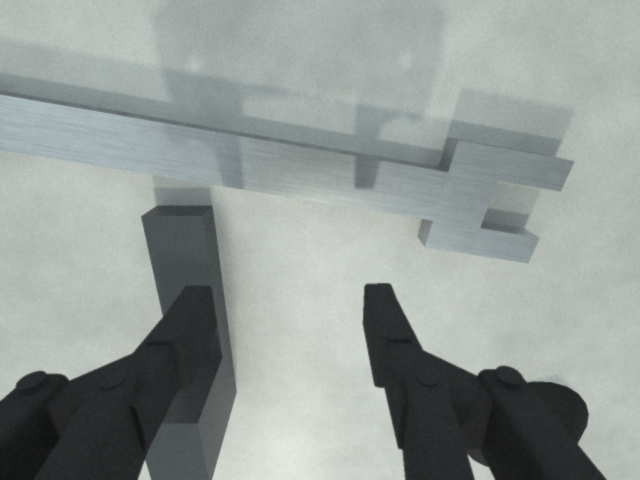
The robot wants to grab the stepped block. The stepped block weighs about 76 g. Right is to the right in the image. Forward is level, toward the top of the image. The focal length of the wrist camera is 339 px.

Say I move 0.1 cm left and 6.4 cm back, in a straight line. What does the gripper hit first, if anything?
Nothing
